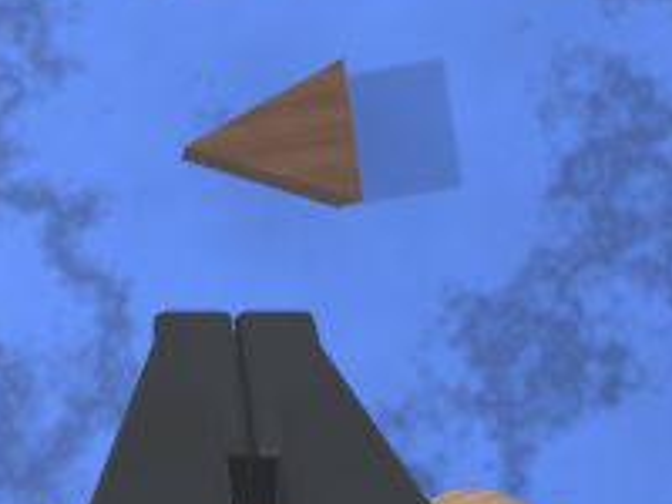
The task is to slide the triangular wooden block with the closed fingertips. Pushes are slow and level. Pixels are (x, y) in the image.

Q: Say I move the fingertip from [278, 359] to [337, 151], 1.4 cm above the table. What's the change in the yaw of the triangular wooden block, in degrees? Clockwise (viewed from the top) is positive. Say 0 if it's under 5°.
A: -39
